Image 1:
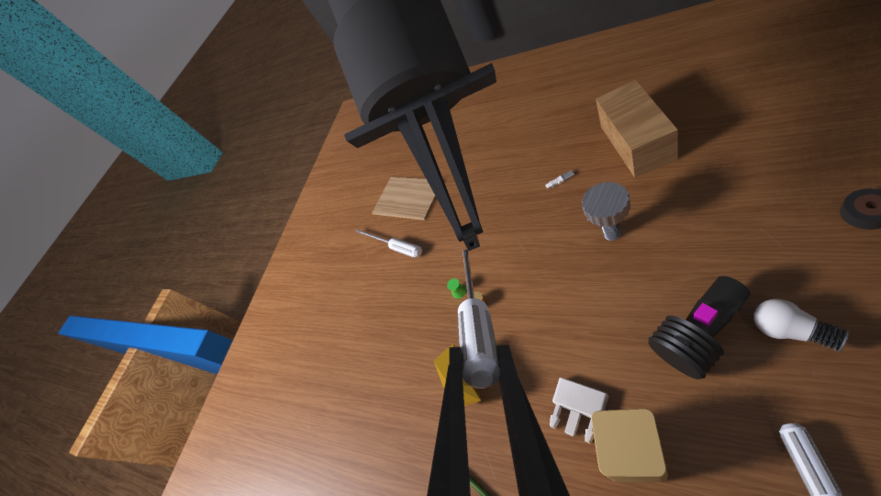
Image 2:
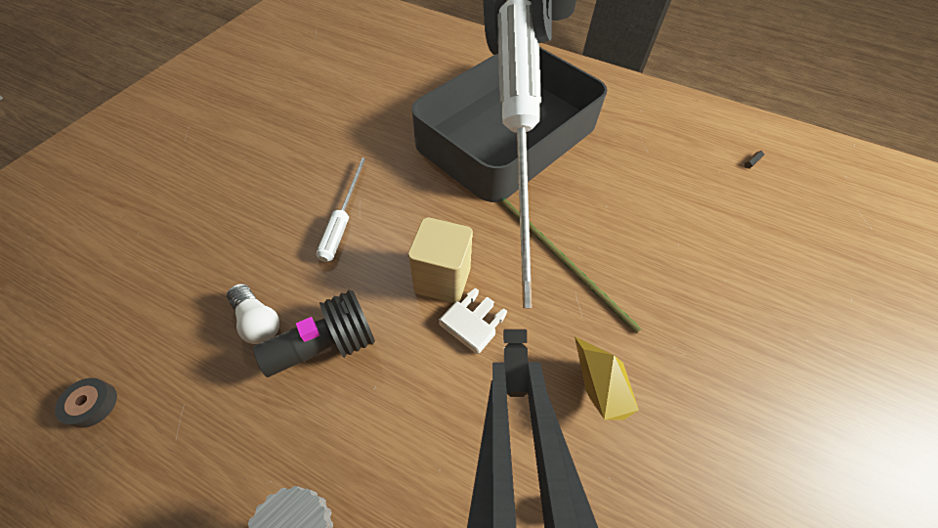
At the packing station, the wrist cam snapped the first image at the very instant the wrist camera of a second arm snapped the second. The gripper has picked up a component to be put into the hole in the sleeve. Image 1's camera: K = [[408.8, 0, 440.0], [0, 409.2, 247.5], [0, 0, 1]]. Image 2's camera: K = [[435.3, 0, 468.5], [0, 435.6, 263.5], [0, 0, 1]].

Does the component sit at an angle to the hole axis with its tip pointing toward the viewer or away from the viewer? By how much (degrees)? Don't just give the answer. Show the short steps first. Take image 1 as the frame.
If it were straight, the component would be seen about 31° from end-on
It's seen about 23° from end-on
Its tail end leans 31 - 23 = 8° toward the viewer, so its tip points away from the viewer
=> away, 8°
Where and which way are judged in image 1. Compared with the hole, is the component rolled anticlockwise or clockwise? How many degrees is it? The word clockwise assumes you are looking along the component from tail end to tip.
Hard to tell from this view: somewhere between 38° clockwise and 13° anticlockwise. A closer look or another angle would help.
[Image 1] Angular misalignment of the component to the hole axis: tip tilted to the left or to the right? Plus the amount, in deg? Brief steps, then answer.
Tip at (465, 251)
50 mm back along its center line: (470, 290)
If it were straight, that would be at (473, 300)
The difference has a component of 1.5 px to the left
At about 1.96 px/mm, that's 1.5 / 1.96 = 0.8 mm
Its tail end leans asin(0.8 / 50) = 1° that way, so its tip points to the right
=> right, 1°
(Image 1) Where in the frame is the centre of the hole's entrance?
(472, 244)
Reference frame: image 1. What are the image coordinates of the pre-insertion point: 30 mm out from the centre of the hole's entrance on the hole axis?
(477, 270)
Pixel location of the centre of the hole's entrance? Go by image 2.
(514, 329)
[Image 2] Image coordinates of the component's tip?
(527, 308)
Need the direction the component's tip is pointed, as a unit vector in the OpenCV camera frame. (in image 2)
[0.03, 1.00, -0.05]
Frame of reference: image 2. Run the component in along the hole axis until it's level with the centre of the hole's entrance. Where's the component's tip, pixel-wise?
(528, 328)
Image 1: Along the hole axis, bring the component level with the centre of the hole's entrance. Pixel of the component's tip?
(464, 245)
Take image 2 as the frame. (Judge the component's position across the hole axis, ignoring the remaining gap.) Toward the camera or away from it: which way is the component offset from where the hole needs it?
Toward
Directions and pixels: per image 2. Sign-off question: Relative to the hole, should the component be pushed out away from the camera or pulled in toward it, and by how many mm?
Out away from the camera, 1.1 mm
